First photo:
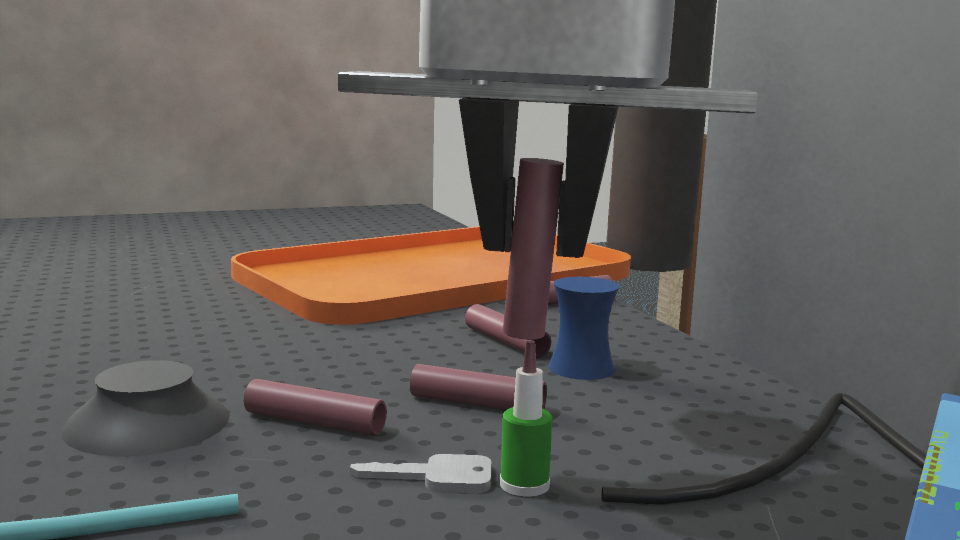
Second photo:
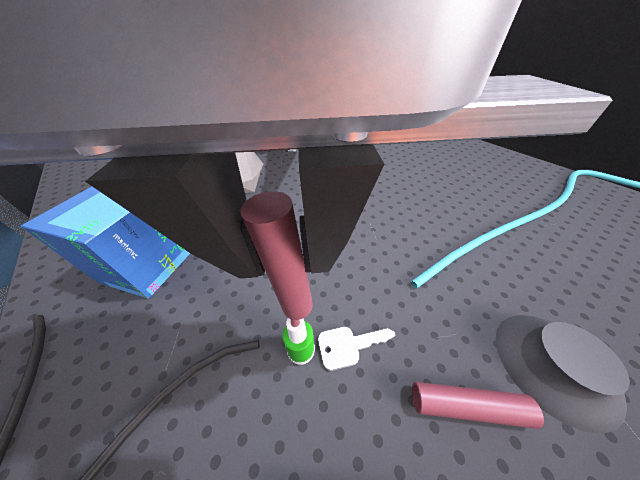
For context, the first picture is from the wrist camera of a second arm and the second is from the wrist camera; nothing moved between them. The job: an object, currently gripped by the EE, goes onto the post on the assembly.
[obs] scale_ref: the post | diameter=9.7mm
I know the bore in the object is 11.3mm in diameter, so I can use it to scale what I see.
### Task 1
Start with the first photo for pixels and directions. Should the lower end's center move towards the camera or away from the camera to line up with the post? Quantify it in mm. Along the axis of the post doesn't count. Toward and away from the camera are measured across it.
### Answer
Away, 1.6 mm

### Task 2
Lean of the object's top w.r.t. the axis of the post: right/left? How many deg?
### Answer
Right, 4°

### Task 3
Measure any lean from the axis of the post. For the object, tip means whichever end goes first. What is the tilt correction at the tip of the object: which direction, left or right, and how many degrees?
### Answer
Right, 4°
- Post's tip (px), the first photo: (530, 341)
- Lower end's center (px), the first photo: (523, 333)
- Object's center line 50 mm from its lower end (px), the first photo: (539, 181)
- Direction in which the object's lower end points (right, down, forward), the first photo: [-0.09, 0.97, 0.24]
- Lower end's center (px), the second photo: (297, 305)
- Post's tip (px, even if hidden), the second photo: (293, 313)
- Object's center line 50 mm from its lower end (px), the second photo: (272, 224)
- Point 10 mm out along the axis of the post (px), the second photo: (291, 302)
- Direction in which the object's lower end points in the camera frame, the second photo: [0.07, 0.68, 0.73]
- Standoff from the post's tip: 3.3 mm
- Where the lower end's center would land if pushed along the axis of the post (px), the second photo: (298, 308)
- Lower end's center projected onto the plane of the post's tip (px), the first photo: (523, 342)
